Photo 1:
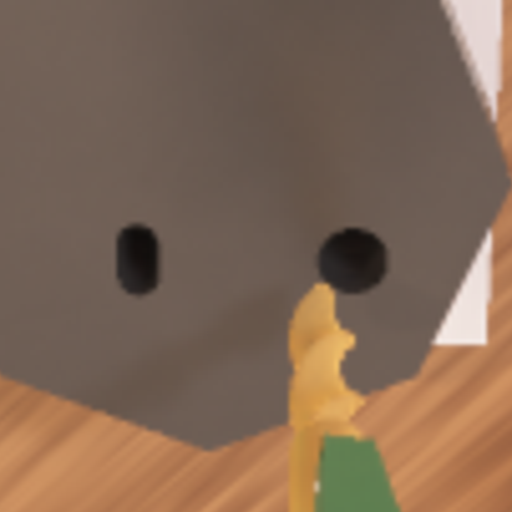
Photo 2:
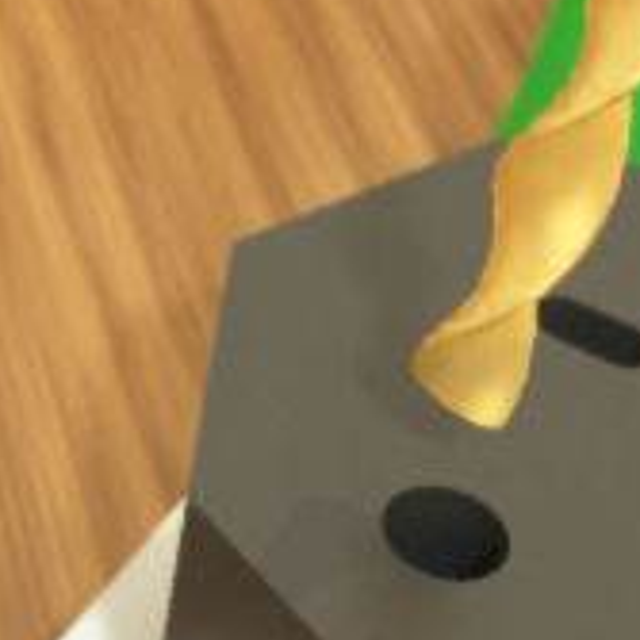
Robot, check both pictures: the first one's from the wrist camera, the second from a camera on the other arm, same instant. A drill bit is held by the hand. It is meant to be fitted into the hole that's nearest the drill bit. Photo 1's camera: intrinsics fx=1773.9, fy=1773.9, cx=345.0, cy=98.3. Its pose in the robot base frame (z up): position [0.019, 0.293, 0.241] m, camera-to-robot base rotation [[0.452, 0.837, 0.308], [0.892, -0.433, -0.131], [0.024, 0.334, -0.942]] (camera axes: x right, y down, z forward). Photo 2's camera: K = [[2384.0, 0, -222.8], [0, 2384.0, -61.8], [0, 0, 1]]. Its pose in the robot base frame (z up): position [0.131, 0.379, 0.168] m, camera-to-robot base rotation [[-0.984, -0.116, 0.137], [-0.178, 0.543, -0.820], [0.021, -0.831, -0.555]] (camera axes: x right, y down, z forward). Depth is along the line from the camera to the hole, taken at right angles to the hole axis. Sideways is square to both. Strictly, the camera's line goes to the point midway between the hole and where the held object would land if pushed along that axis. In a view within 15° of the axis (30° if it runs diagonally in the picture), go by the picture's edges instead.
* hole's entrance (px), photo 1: [353, 261]
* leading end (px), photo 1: [320, 312]
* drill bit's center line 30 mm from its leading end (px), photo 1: [326, 406]
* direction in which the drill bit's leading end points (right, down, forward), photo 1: [-0.03, -0.20, 0.98]
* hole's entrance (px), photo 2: [445, 532]
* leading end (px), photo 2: [457, 393]
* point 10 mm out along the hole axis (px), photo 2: [471, 430]
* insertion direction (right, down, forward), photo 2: [-0.02, 0.83, 0.56]
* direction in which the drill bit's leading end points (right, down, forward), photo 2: [-0.12, 0.77, 0.62]
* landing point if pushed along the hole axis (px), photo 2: [435, 481]
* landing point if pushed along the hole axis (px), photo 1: [319, 280]

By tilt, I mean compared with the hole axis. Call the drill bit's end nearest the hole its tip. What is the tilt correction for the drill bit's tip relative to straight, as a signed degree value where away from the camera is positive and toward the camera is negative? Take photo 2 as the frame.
-2°

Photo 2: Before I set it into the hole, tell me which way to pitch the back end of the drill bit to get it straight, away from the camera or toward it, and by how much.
Away from the camera by 2°

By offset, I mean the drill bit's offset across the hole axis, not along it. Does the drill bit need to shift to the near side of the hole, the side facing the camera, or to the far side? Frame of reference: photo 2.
near

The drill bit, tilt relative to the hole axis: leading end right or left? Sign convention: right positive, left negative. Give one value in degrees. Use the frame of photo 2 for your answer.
-7

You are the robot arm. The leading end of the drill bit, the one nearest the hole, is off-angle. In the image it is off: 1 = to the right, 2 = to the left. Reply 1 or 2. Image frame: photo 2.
2

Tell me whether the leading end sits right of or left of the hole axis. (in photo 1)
left

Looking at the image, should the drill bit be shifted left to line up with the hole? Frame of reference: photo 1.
No
